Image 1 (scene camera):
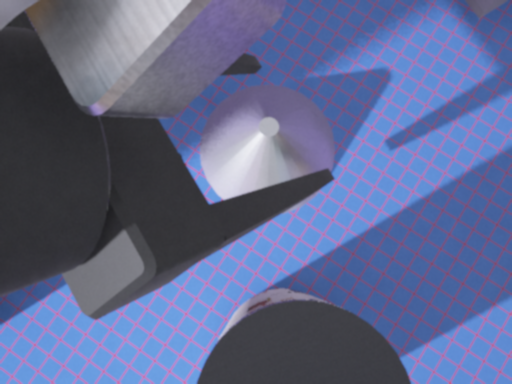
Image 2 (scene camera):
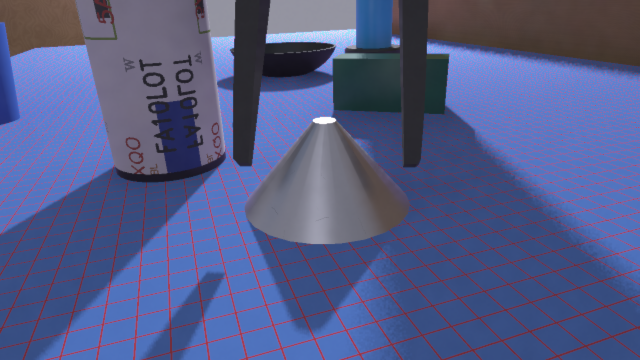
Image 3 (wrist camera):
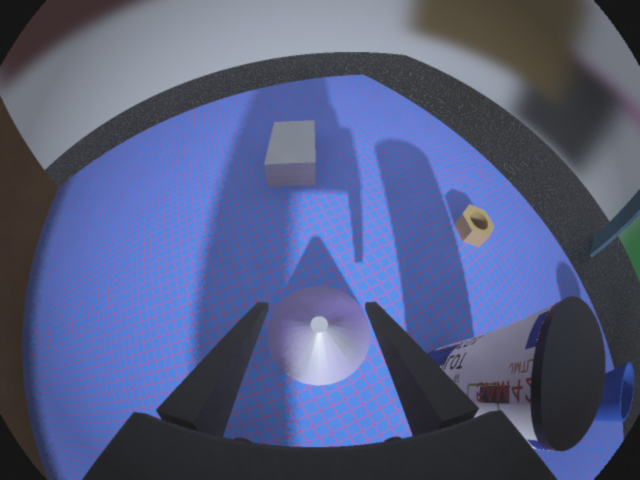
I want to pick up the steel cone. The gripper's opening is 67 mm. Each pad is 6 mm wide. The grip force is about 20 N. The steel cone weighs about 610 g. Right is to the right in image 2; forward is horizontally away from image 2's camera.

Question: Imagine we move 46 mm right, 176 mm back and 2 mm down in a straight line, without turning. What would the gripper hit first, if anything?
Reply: The plastic block
